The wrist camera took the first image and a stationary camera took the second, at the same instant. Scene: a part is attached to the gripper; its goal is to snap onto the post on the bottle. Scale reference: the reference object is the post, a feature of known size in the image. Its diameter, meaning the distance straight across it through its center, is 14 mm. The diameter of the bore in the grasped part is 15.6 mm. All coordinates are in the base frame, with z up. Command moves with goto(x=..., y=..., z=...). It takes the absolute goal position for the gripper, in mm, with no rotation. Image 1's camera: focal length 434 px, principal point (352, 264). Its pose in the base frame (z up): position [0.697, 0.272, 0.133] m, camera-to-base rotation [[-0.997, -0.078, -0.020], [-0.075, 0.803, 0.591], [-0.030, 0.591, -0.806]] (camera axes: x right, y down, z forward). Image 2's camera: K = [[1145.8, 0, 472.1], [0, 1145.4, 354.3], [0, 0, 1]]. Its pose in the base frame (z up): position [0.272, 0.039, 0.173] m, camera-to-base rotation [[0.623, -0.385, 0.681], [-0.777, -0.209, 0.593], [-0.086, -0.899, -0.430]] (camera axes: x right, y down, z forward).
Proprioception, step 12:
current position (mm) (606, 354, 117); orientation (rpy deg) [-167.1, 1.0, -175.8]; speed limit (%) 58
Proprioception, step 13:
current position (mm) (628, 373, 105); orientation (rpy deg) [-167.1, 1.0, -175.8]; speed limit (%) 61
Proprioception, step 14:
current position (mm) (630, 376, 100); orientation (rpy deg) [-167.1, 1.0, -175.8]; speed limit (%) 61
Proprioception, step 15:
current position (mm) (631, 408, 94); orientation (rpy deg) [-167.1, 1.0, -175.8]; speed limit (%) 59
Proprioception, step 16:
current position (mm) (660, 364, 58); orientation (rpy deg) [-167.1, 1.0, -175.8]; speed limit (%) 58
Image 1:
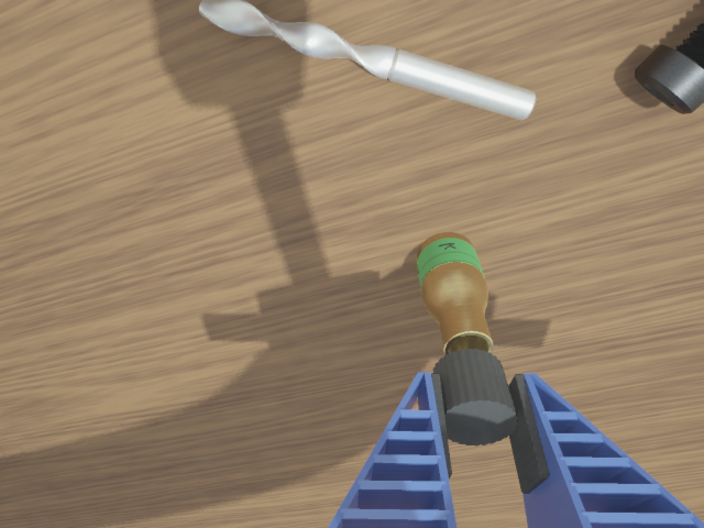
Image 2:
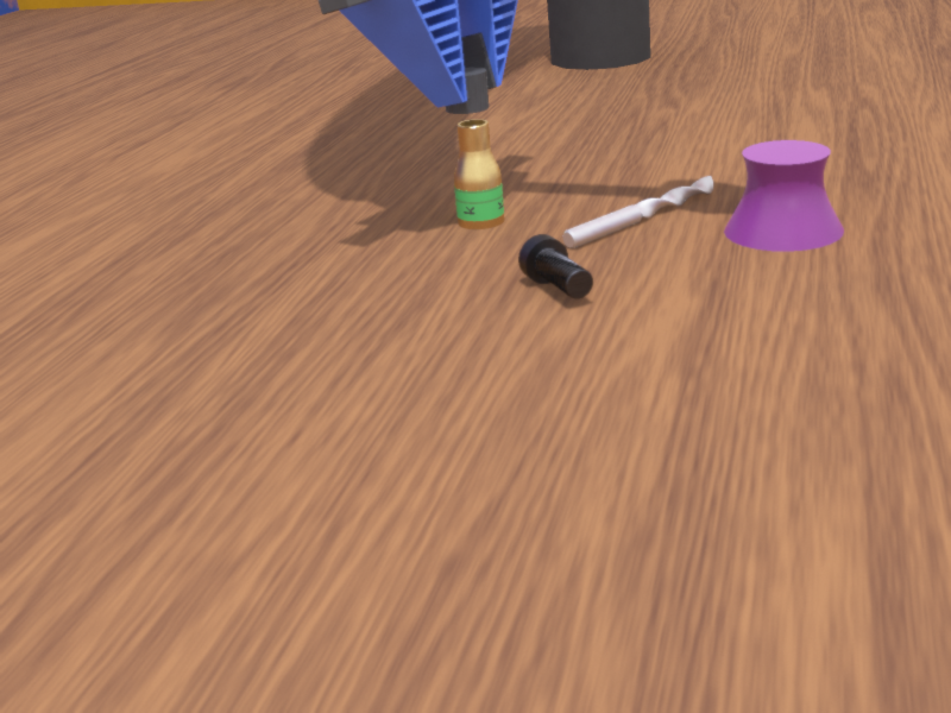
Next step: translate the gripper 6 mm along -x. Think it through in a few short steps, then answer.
Now at (660, 364, 58)
Move by (-6, 0, 0)
x: 660 - 6 = 654
y: 364 + 0 = 364
z: 58 + 0 = 58
Answer: goto(x=654, y=364, z=58)
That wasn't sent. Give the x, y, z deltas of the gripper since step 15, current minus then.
(29, -44, -36)
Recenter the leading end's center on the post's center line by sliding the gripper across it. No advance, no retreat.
goto(x=659, y=361, z=58)
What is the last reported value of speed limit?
58%
